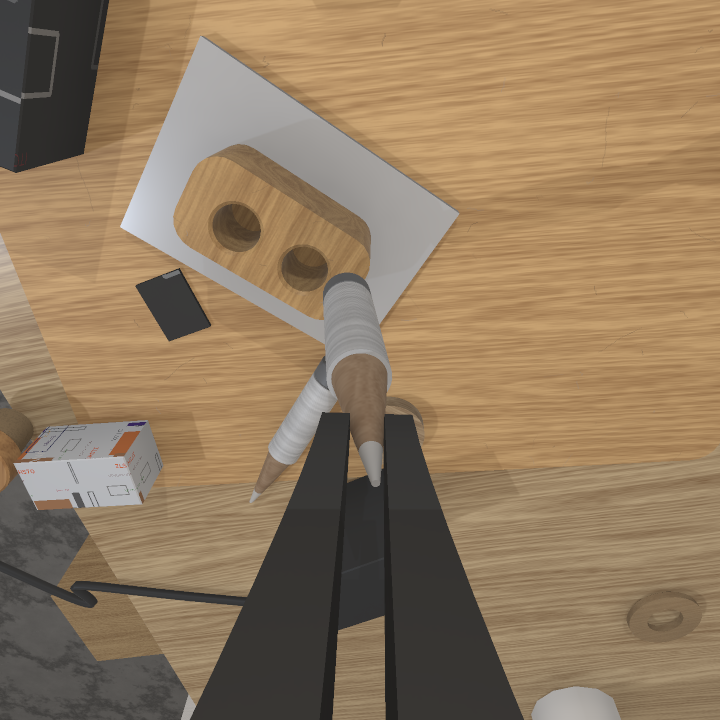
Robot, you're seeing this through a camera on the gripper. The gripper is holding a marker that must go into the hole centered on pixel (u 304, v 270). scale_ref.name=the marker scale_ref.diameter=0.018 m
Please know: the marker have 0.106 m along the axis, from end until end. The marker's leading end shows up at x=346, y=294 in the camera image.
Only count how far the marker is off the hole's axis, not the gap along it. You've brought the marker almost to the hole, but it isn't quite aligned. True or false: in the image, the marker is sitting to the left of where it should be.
False
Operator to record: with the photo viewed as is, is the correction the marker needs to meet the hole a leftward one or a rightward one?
Leftward
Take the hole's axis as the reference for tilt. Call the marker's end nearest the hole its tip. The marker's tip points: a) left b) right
a
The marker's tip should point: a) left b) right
b
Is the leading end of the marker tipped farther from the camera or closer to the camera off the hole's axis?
Farther
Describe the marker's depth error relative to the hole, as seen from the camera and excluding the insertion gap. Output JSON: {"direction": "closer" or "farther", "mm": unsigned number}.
{"direction": "farther", "mm": 0.8}
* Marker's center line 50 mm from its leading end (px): x=356, y=355
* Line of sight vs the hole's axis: 20°
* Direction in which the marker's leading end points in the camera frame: [-0.08, -0.47, 0.88]
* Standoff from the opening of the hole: 11.1 mm
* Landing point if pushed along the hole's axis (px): x=347, y=284
